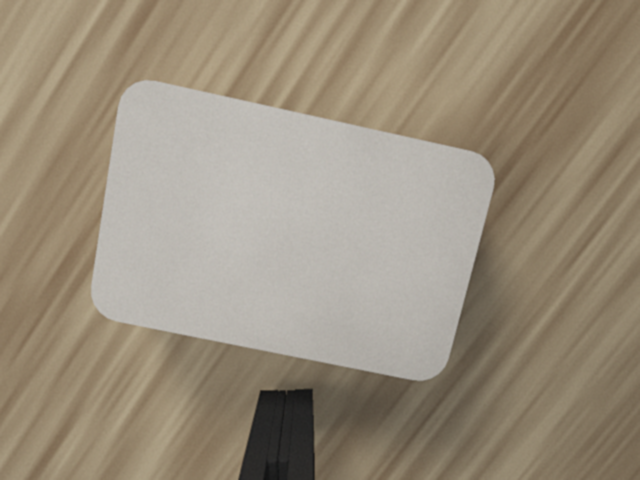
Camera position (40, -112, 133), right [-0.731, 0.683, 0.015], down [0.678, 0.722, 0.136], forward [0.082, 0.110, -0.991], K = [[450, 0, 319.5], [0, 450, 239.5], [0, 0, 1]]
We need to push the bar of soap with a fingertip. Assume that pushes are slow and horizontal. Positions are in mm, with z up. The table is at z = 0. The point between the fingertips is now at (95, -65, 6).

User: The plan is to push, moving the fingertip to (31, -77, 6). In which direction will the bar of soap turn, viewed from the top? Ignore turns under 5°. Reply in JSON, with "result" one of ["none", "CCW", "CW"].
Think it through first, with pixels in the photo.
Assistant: The push goes from (287, 417) to (422, 245).
In the photo, it goes mostly up.
The center of mass is at (293, 231).
The push's line passes right of the center of mass.
Pushing up, right of the center of mass, turns it counterclockwise.
Answer: {"result": "CCW"}

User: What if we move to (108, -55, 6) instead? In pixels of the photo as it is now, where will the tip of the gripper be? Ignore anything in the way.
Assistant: (281, 467)
